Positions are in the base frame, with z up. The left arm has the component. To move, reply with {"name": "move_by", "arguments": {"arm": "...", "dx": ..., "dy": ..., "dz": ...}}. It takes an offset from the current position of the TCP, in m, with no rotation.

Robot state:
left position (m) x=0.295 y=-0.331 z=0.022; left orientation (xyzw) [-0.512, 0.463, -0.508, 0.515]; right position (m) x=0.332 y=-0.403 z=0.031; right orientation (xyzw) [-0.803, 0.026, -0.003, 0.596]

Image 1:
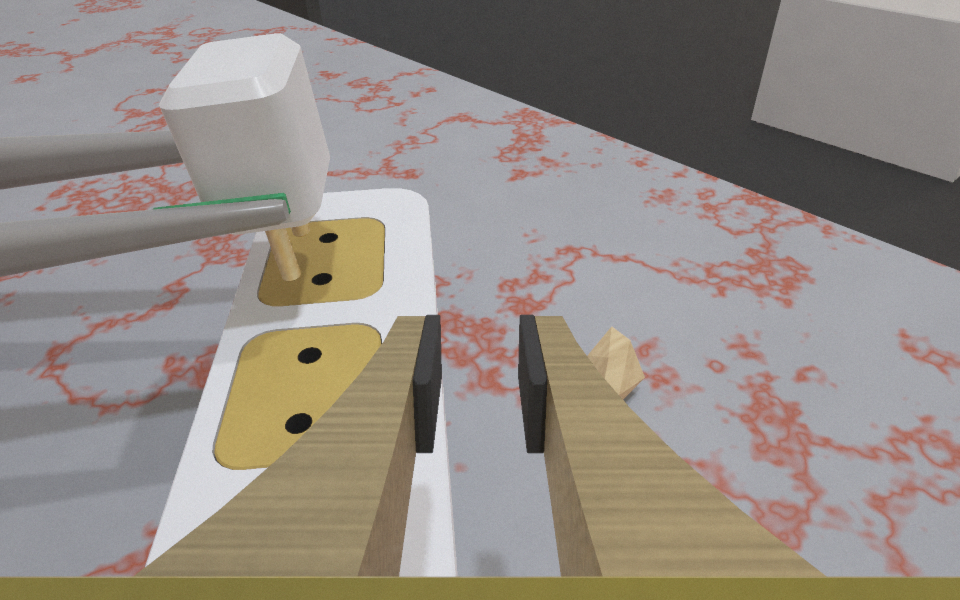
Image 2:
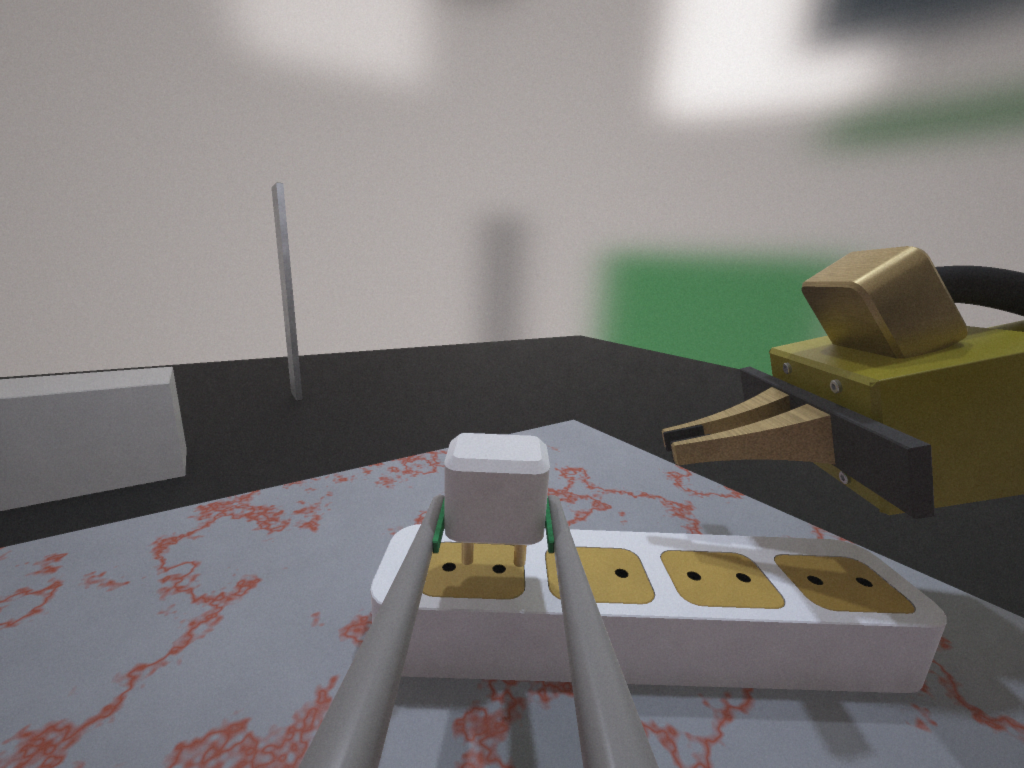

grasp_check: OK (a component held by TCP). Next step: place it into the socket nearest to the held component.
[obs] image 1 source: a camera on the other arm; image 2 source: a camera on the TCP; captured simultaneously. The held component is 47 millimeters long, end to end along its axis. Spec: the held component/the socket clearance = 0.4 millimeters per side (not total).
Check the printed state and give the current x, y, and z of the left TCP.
x=0.295 y=-0.331 z=0.022
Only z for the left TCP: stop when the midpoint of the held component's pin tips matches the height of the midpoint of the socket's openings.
{"name": "move_by", "arguments": {"arm": "left", "dx": 0.000, "dy": 0.000, "dz": -0.007}}
